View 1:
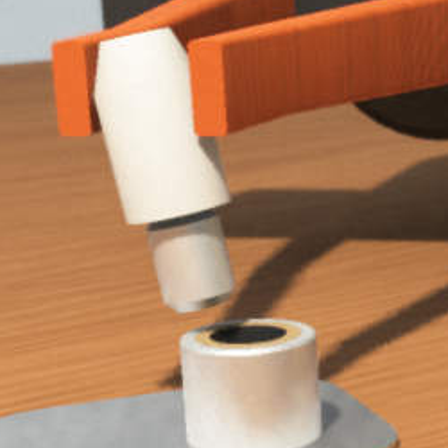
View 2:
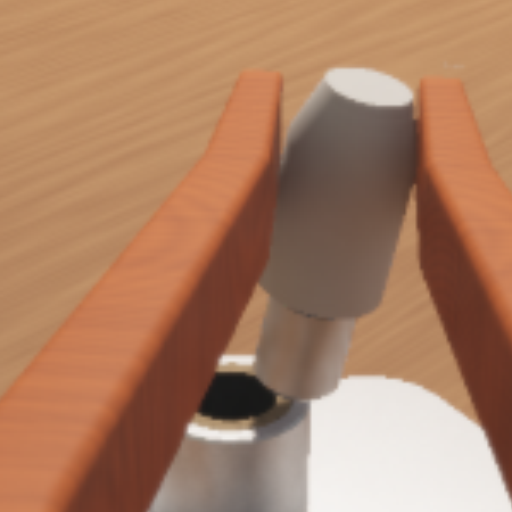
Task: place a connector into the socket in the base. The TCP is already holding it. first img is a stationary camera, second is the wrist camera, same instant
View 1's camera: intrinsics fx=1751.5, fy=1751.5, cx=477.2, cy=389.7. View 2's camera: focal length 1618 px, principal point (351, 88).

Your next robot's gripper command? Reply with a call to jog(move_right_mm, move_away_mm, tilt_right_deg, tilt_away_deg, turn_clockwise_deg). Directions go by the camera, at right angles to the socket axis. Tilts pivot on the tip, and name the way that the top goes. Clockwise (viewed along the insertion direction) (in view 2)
jog(-7.4, 2.8, -11, 1, 0)
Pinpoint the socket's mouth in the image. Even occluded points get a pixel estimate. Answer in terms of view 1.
(248, 334)
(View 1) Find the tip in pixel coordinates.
(203, 305)
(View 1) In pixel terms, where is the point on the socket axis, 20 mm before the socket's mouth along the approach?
(238, 196)
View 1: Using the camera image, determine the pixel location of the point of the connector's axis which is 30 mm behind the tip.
(151, 100)
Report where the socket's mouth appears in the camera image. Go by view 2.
(231, 395)
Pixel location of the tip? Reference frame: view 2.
(293, 383)
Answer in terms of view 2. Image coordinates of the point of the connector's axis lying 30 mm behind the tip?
(350, 161)
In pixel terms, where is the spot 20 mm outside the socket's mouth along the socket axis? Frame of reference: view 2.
(232, 248)
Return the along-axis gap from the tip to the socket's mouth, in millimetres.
4 mm
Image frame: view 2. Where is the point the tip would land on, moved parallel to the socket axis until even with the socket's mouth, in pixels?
(292, 409)
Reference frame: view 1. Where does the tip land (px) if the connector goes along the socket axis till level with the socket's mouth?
(204, 329)
